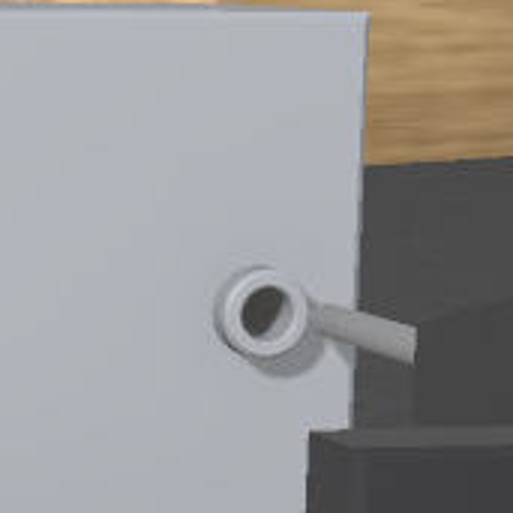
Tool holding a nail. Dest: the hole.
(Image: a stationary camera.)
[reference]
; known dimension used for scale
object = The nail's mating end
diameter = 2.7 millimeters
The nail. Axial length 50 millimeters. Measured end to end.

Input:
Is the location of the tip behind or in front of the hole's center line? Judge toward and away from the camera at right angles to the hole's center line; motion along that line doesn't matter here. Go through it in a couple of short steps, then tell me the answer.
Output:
Tip at (308, 314), hole at (268, 315)
Gap along the axis ≈ 0.2 mm
Pushed straight in, it lands at (308, 314)
Its miss has a component of 37.3 px away from the viewer
Scale that way ≈ 11.27 px/mm
Offset = 37.3 / 11.27 = 3.3 mm
=> Behind
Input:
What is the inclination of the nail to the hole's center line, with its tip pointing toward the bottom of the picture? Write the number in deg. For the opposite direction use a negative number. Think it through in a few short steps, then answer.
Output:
Tip at (308, 314)
20 mm back along its center line: (404, 343)
If it were straight, that would be at (404, 343)
The difference has a component of 0.0 px toward the top of the picture
At about 13.01 px/mm, that's 0.0 / 13.01 = 0.0 mm
Its rear end leans asin(0.0 / 20) = 0° that way
=> 0
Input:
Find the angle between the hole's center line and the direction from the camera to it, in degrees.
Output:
22°
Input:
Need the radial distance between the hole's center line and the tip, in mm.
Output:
3.5 mm
